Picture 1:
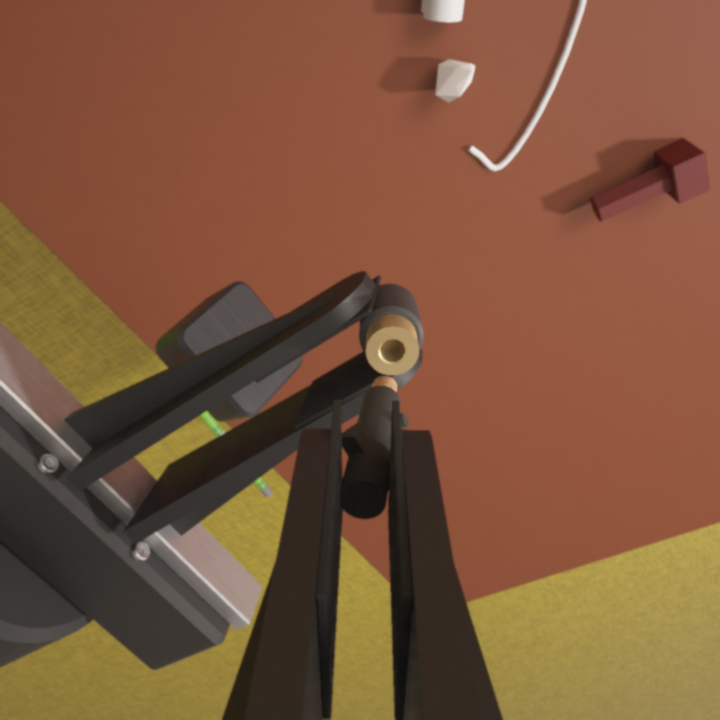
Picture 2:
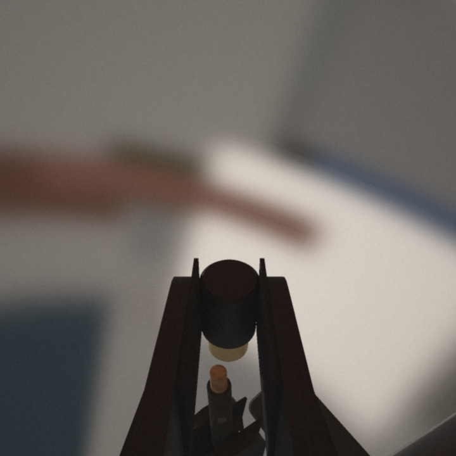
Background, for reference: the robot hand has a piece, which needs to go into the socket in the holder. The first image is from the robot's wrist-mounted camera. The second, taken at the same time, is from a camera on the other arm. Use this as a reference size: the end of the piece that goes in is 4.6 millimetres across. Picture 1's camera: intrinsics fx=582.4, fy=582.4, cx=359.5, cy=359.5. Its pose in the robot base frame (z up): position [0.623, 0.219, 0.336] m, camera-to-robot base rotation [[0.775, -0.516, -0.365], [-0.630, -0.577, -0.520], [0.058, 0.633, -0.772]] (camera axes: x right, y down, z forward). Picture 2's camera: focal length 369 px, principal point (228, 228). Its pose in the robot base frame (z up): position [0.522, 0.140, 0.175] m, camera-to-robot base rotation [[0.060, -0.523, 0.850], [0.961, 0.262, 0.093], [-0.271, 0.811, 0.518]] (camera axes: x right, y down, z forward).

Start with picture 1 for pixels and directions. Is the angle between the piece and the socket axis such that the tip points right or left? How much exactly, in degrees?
Right, 7°

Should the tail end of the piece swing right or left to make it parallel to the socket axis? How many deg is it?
Right, 7°

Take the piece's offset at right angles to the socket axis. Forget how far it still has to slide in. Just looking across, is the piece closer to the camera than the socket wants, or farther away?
farther away

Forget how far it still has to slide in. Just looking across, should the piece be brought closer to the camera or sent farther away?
closer

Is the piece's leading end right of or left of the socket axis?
Left
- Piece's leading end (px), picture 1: (385, 386)
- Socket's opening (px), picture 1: (392, 351)
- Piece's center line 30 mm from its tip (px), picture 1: (364, 486)
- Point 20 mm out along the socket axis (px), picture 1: (396, 400)
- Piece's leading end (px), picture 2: (218, 371)
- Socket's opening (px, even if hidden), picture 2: (228, 343)
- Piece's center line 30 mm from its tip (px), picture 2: (222, 435)
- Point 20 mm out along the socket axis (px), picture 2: (227, 384)
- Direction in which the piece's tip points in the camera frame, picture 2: [-0.03, -0.85, -0.52]
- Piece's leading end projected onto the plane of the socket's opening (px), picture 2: (218, 356)
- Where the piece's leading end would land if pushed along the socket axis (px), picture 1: (384, 370)
